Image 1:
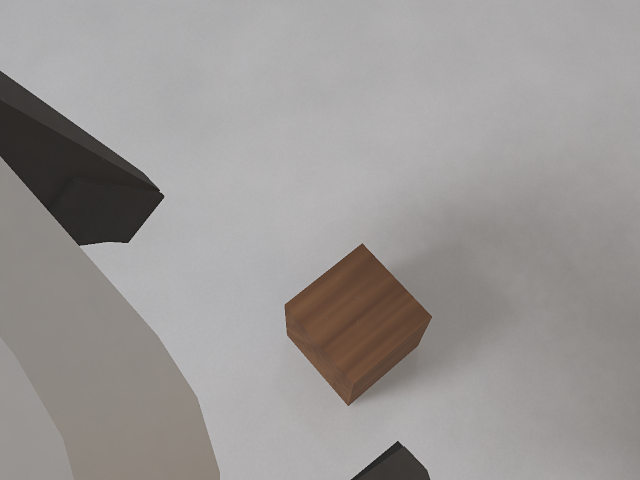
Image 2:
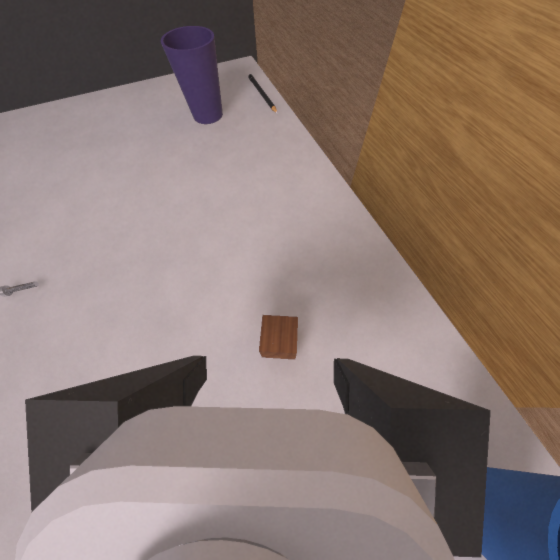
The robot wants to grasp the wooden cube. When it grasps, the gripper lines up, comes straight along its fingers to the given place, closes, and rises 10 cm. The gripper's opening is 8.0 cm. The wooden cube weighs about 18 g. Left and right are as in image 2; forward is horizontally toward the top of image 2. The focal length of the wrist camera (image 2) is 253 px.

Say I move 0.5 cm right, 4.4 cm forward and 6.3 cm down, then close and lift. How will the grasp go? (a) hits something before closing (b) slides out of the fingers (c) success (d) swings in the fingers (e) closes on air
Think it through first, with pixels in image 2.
Open fingertips: [236, 327] and [322, 329]
Their height above the table: 0.9 cm
Way in: clear.
The fingers overlap it by 2.9 cm from their tips.
Width at the pads: 3.1 cm
Once gripped, the pads press on it head-on.
Weight: about 18 g
Center of mass: [279, 337]
The pads can hold that.
Answer: c

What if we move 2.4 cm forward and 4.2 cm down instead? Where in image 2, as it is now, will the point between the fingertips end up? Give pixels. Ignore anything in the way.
[273, 344]

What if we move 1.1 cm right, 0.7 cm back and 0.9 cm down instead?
[287, 381]

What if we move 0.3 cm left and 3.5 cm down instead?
[268, 374]

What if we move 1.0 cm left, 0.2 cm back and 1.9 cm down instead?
[257, 375]

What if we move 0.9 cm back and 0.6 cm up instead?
[268, 384]

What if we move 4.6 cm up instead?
[264, 356]

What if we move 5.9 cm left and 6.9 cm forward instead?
[194, 272]

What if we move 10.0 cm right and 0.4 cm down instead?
[426, 369]
